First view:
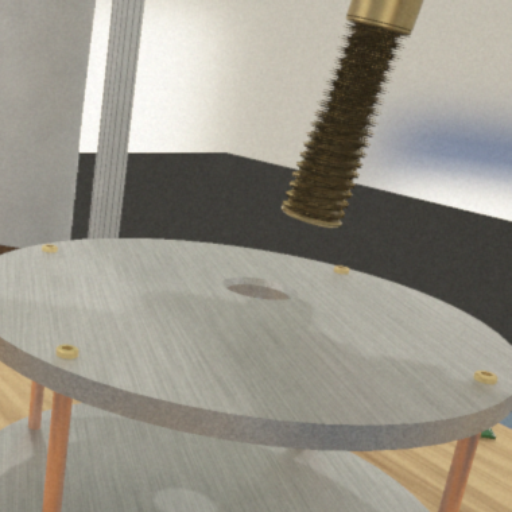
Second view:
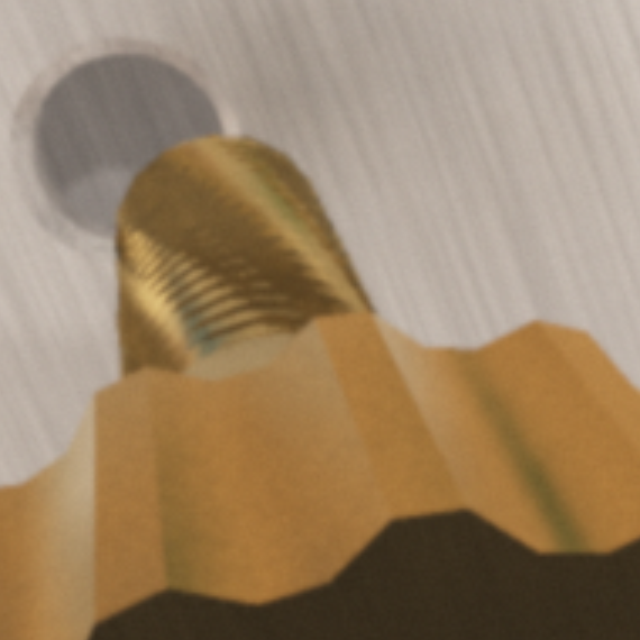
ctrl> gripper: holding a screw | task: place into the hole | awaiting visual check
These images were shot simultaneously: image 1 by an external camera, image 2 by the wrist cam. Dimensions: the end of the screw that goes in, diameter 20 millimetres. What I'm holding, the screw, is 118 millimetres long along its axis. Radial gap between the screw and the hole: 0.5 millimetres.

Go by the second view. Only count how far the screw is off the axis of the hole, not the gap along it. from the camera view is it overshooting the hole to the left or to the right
to the right
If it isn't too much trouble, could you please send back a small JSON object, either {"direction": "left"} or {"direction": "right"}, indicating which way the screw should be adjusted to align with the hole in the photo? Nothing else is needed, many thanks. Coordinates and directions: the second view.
{"direction": "left"}
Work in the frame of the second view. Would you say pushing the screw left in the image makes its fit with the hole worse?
No
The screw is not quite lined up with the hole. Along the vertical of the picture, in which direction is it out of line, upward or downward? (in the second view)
Downward
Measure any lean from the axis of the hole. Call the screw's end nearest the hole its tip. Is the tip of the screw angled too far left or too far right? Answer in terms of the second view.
Too far left
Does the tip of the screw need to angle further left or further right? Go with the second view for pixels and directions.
Further right
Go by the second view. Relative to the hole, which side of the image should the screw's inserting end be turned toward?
Right
